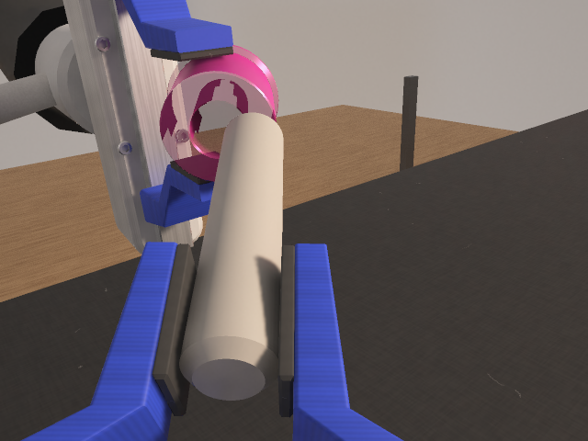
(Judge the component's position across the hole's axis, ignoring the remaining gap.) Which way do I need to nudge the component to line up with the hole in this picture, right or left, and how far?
Left, 8.4 mm
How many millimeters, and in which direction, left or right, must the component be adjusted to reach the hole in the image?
8.4 mm, left
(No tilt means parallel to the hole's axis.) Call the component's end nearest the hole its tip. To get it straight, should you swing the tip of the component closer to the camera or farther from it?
farther
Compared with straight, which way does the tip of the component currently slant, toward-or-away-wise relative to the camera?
Toward the camera
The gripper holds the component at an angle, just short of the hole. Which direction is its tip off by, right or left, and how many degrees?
Right, 3 degrees
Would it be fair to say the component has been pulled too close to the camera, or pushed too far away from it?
pulled
